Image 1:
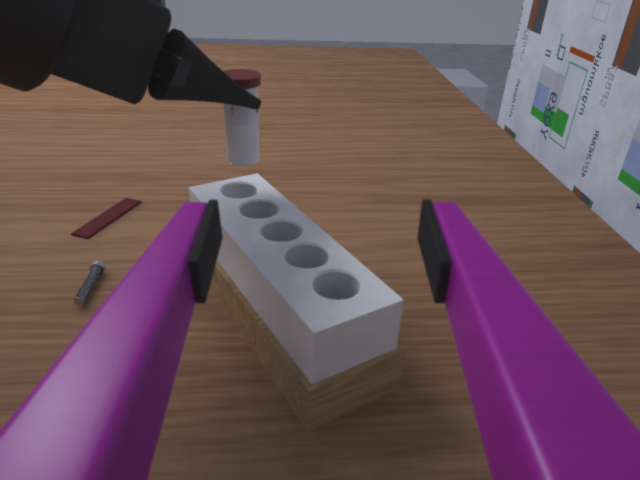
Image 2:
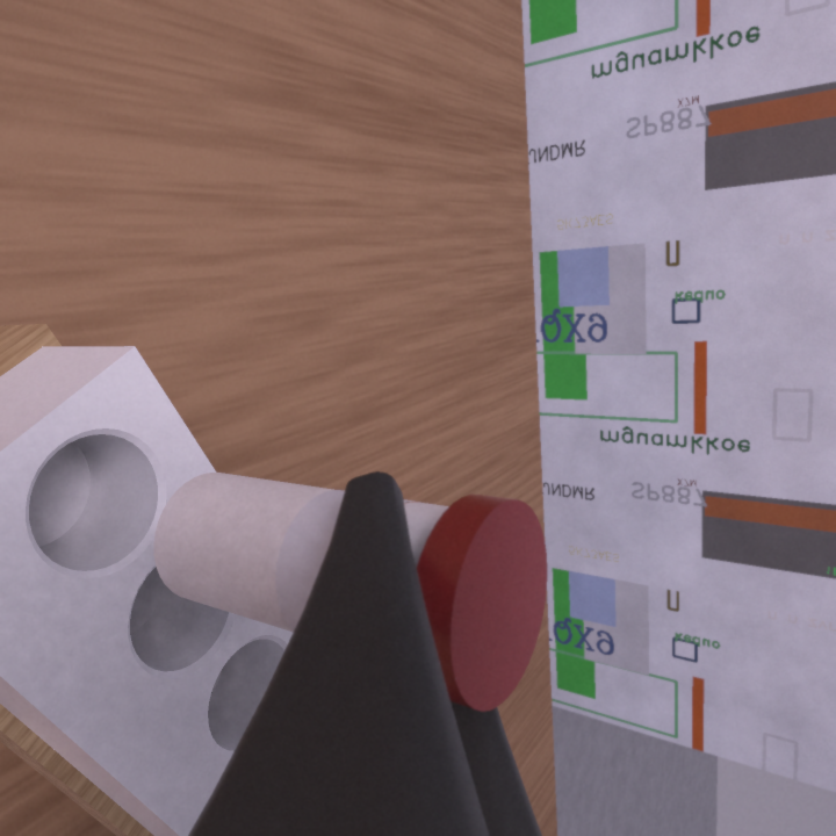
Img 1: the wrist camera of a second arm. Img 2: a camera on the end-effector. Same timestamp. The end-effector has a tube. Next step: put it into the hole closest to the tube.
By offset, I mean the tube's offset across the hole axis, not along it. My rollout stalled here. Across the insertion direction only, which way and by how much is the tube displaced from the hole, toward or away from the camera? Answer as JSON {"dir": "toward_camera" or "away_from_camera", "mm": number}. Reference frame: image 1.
{"dir": "toward_camera", "mm": 3.8}
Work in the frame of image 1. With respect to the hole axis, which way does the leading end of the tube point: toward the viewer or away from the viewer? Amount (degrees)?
0.0 deg
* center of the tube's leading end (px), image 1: (243, 160)
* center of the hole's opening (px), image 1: (239, 189)
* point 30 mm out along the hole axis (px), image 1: (237, 145)
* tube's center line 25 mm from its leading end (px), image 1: (241, 121)
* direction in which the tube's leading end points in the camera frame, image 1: [-0.04, 0.85, 0.52]
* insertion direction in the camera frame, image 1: [-0.04, 0.85, 0.52]
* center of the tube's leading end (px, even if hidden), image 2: (205, 534)
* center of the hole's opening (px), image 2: (102, 503)
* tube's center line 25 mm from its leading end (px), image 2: (323, 561)
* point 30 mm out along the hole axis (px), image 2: (219, 528)
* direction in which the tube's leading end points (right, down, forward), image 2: [-0.83, -0.06, 0.56]
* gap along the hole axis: 0.0218 m
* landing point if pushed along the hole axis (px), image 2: (123, 516)
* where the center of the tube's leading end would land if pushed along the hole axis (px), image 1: (244, 192)
